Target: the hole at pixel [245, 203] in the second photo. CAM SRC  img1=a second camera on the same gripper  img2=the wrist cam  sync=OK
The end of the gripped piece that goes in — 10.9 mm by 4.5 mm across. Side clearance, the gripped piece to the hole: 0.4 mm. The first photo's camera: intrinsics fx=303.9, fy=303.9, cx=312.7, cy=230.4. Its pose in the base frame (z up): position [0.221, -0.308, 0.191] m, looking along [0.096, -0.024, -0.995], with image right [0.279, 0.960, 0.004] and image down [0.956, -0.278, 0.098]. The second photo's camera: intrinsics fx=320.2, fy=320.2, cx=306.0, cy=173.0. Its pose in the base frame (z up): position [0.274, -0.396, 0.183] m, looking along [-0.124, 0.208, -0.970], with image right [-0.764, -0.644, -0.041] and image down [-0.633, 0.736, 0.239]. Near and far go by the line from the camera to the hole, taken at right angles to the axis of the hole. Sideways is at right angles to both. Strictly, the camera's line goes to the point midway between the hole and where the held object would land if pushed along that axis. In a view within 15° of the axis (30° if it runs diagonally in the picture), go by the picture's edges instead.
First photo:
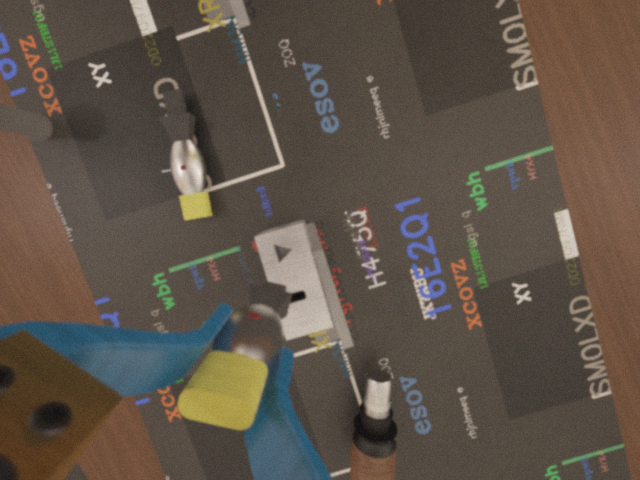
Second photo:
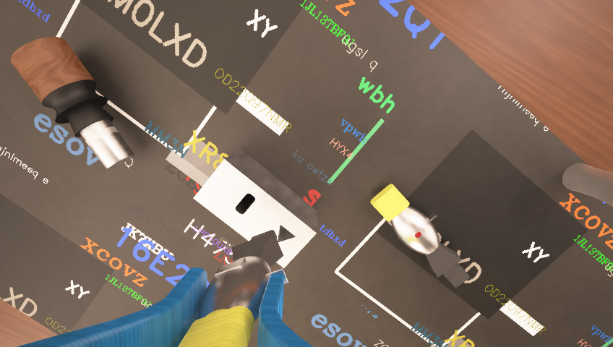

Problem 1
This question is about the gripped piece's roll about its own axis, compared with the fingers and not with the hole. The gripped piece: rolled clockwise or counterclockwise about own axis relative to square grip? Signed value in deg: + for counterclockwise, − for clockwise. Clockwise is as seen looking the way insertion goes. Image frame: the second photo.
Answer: 25
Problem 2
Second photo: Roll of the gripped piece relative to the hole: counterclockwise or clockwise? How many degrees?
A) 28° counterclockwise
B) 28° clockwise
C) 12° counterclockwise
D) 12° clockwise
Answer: B
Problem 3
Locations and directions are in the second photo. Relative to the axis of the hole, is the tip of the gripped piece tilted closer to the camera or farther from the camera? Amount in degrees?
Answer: Farther, 4°
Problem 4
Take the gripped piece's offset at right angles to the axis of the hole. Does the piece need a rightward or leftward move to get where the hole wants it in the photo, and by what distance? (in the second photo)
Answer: Leftward, 15 mm
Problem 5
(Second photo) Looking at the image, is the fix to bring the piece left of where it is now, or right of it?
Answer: The fix is to bring it left.
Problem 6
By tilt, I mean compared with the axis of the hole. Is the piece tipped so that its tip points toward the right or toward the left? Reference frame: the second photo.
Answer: Its tip points toward the right.
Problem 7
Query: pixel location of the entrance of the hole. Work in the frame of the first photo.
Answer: [295, 297]
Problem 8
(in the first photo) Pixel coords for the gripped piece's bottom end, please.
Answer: [274, 287]
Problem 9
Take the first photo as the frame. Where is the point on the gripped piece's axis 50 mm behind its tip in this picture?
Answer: [245, 347]
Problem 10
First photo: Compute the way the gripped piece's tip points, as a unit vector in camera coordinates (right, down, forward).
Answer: [0.04, -0.16, 0.99]
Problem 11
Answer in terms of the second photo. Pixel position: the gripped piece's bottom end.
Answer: [264, 237]
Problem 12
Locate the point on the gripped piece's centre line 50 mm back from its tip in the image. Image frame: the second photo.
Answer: [233, 303]
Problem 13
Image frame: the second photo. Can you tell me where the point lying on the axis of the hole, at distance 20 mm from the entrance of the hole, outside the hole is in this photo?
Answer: [235, 218]
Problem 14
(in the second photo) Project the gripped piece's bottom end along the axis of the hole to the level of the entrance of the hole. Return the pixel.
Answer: [272, 215]
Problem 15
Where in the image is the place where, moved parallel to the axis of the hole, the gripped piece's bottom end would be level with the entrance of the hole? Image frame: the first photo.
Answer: [280, 273]
